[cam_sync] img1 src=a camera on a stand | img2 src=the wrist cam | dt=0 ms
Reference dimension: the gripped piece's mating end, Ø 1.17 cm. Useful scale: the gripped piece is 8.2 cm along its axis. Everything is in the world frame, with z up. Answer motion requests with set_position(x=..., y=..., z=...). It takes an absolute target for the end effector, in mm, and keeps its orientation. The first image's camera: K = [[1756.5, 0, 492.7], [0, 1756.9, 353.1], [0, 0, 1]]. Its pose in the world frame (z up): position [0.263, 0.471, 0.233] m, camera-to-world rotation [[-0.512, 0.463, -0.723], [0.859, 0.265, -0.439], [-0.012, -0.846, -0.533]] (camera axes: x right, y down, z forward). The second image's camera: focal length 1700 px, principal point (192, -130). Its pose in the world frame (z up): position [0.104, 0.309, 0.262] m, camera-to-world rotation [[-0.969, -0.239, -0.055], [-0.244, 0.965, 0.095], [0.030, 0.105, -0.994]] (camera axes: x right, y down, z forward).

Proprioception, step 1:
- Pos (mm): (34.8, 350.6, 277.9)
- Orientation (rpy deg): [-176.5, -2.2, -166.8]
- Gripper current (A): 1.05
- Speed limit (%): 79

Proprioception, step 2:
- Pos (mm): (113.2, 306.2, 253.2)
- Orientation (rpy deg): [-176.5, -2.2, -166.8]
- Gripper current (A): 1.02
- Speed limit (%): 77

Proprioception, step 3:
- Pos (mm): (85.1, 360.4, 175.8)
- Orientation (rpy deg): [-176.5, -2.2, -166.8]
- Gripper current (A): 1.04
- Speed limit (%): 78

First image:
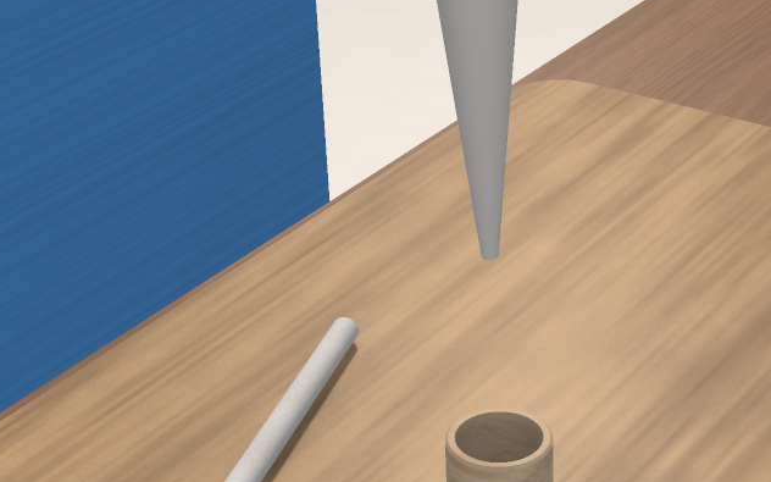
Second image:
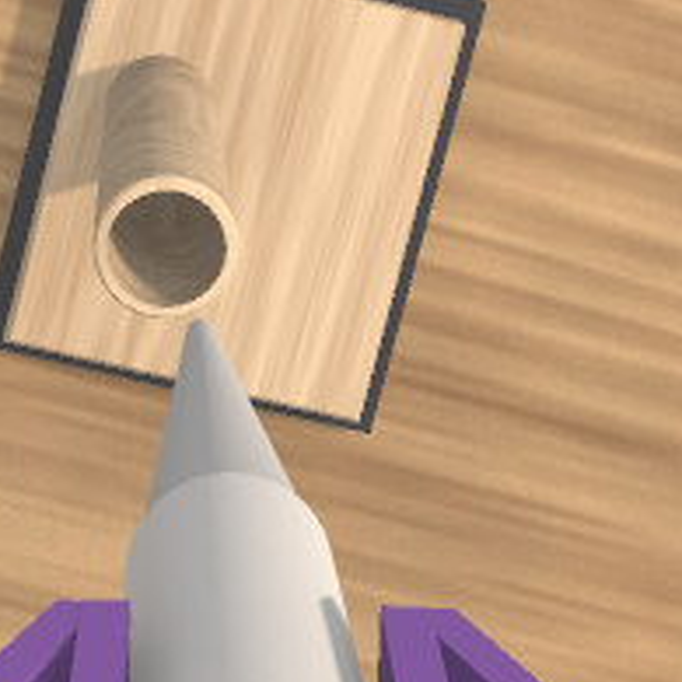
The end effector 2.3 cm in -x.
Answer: set_position(x=62.1, y=360.4, z=175.8)
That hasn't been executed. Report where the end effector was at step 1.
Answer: (34.8, 350.6, 277.9)
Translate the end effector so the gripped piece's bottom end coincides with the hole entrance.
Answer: set_position(x=87.1, y=362.7, z=148.0)
